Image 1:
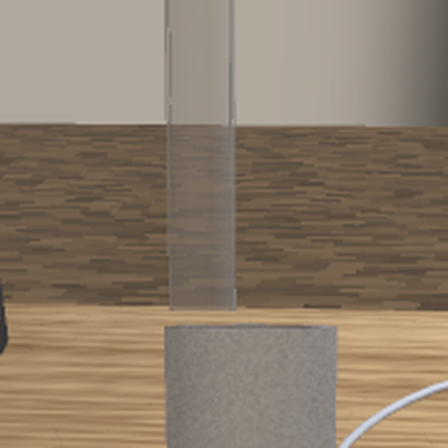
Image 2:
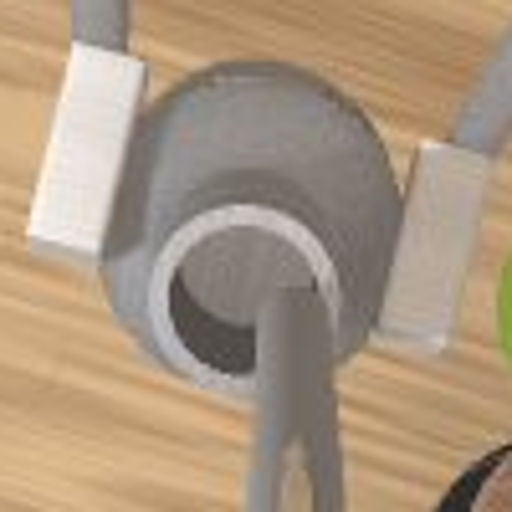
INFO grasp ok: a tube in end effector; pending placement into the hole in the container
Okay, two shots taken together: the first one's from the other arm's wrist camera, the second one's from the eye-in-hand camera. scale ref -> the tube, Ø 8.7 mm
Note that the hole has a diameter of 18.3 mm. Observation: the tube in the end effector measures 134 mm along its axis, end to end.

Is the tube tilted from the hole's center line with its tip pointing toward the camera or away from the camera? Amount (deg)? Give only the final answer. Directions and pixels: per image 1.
0°
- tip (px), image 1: [202, 310]
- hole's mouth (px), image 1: [250, 326]
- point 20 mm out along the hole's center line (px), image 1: [250, 165]
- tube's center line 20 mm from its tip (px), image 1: [200, 148]
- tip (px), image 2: [294, 322]
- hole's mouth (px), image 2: [244, 301]
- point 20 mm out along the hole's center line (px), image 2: [240, 336]
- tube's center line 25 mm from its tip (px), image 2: [294, 368]
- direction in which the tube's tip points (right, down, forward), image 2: [-0.03, -0.35, 0.94]
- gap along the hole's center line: 0.2 cm
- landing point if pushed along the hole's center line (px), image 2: [294, 318]
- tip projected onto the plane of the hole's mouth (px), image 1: [202, 326]
